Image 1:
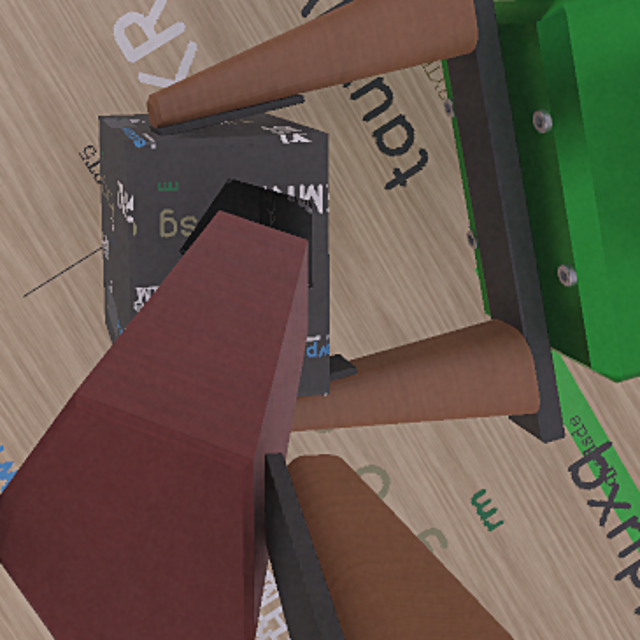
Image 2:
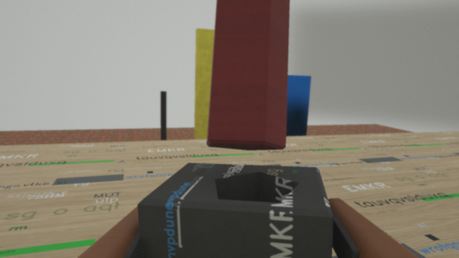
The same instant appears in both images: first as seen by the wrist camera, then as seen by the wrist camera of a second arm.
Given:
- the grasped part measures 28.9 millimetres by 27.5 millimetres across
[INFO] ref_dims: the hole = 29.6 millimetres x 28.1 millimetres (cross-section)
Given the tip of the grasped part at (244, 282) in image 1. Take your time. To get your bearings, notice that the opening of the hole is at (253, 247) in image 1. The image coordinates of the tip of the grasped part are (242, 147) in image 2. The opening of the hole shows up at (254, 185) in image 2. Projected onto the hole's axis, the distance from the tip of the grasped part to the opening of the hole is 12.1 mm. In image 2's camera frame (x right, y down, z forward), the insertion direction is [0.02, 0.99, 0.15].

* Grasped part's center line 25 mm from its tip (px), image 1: (229, 314)
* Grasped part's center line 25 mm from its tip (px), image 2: (246, 77)
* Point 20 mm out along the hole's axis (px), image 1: (276, 268)
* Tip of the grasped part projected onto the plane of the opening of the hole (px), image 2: (243, 180)
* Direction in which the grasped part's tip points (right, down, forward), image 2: [-0.06, 0.99, -0.16]
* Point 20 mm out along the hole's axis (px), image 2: (253, 126)
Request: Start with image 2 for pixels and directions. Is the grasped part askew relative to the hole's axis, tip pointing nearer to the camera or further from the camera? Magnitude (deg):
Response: Nearer, 18.0 deg
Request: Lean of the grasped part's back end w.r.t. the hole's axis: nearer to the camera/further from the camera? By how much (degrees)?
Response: Further, 18.0 deg
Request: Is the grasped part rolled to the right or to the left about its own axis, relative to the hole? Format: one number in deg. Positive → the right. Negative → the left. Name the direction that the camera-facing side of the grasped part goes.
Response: -0.5
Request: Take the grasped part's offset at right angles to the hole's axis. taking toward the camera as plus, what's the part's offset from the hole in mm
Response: -5.1 mm
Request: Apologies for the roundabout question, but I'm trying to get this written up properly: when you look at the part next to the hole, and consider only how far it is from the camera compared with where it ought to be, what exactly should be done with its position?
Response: Move it closer to the camera
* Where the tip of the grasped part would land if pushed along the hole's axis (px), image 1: (231, 269)
